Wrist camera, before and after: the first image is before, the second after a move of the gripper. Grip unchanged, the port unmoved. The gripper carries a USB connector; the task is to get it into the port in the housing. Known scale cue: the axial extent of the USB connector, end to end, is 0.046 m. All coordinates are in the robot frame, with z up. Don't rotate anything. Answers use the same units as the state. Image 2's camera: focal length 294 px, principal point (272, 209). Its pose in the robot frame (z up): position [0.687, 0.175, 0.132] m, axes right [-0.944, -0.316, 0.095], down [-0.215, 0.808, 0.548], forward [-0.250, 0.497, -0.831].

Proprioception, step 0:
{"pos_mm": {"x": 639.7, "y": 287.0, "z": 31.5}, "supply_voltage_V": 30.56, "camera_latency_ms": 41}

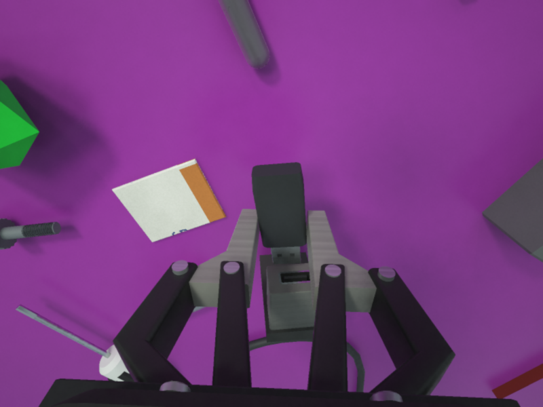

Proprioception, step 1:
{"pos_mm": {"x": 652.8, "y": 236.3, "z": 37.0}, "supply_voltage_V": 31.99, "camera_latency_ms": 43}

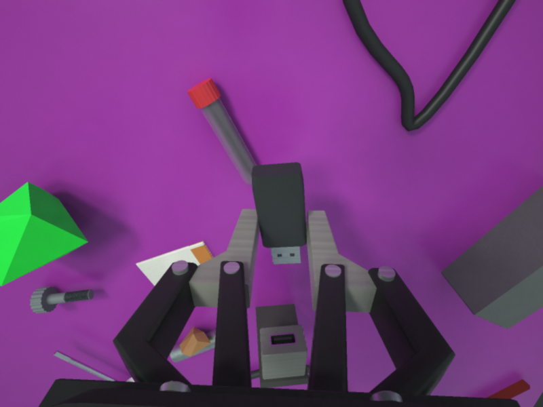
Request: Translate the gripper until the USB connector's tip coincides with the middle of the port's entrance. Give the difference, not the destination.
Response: {"x": -16.8, "y": 52.8, "z": 1.7}
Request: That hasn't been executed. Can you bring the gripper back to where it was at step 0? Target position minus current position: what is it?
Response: {"x": -13.1, "y": 50.7, "z": -5.5}
